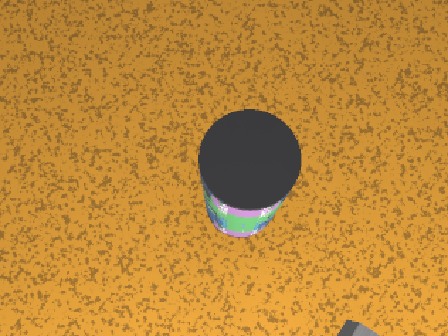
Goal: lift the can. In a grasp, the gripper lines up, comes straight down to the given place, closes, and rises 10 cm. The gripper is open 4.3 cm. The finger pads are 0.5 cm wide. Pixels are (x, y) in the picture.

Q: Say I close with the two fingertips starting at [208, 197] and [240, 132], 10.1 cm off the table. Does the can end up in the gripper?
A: No.
